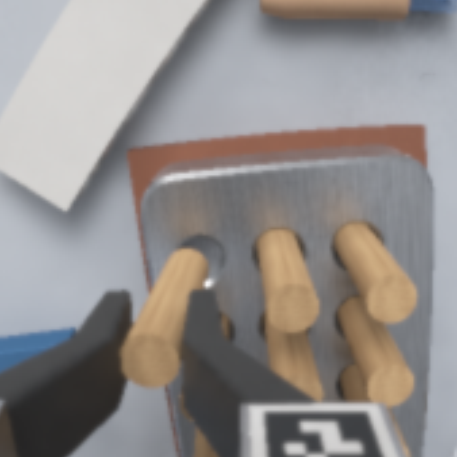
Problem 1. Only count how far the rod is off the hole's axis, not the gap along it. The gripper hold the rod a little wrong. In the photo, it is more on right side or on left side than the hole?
Left side
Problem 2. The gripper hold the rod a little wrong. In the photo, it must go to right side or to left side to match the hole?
Right side
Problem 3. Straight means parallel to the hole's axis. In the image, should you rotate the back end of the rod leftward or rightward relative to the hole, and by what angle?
Rightward, 4°
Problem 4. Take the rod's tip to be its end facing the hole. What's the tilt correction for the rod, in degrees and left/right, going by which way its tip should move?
4° left
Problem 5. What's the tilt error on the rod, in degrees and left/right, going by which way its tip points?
4° right
